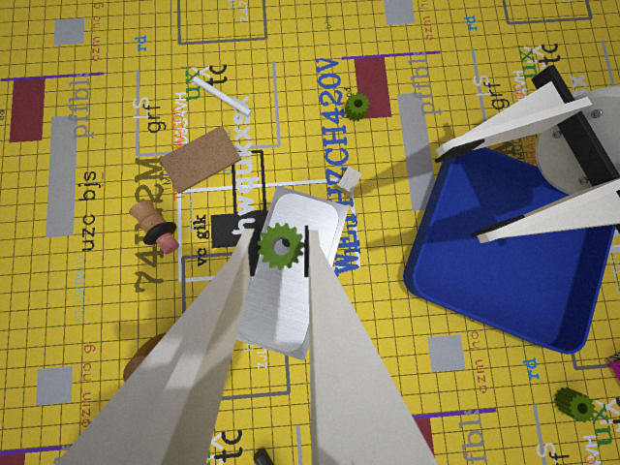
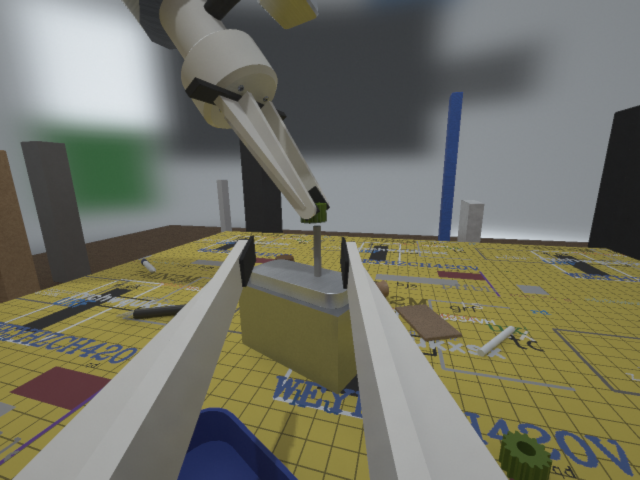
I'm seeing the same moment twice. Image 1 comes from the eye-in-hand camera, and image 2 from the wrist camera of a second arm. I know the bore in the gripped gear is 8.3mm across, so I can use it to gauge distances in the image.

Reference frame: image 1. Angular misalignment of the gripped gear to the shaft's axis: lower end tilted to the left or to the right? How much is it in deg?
0°
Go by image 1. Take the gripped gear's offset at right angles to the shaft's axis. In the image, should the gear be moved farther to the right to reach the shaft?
Yes
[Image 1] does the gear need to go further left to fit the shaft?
no
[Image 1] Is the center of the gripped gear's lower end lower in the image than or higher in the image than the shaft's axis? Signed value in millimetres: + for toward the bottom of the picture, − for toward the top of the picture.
4
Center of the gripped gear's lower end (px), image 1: [282, 247]
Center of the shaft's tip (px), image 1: [287, 241]
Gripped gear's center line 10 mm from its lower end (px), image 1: [281, 246]
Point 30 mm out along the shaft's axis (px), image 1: [284, 233]
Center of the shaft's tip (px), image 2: [317, 226]
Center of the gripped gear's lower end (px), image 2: [313, 221]
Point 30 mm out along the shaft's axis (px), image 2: [316, 187]
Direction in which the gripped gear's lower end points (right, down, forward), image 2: [0.03, 0.97, 0.22]
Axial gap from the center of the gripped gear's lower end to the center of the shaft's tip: 3 mm
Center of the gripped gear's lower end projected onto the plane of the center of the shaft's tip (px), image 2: [313, 225]
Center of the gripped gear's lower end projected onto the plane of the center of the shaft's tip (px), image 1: [283, 248]
